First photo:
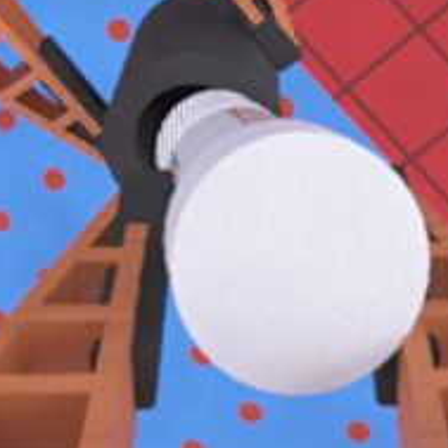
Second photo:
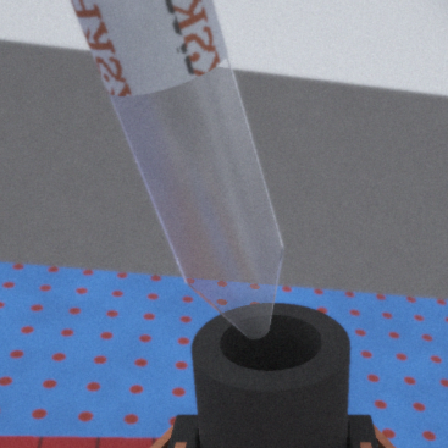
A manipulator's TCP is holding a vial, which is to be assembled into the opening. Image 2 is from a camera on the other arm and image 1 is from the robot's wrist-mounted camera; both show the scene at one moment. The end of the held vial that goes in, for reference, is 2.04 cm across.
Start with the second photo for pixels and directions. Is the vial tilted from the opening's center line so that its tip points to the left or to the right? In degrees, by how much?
Right, 13 deg

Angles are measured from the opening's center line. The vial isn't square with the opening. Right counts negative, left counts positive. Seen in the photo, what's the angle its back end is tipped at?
13°
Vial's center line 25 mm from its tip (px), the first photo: (220, 155)
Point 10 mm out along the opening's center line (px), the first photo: (190, 158)
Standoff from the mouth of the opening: 1.6 mm
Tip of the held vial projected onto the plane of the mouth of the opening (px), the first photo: (209, 137)

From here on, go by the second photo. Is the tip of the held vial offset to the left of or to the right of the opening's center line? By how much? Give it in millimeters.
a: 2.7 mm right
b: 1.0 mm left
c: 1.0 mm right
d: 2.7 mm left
d

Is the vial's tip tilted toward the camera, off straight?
No.

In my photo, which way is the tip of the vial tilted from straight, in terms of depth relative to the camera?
Away from the camera
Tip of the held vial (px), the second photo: (257, 331)

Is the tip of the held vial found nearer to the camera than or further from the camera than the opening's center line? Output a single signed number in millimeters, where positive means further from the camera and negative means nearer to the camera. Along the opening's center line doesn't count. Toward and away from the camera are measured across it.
1.5

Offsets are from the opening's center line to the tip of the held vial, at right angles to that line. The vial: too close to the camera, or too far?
Too far
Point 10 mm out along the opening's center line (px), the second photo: (269, 299)
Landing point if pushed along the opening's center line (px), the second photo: (257, 337)
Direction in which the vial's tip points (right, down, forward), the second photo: [0.24, 0.78, 0.57]
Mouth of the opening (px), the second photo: (270, 340)
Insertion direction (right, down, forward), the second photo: [0.02, 0.88, 0.48]
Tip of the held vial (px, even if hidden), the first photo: (209, 140)
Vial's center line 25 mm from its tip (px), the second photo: (223, 232)
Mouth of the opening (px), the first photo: (192, 139)

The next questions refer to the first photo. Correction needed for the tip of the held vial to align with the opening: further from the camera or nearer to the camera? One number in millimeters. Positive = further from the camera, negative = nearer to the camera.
0.9
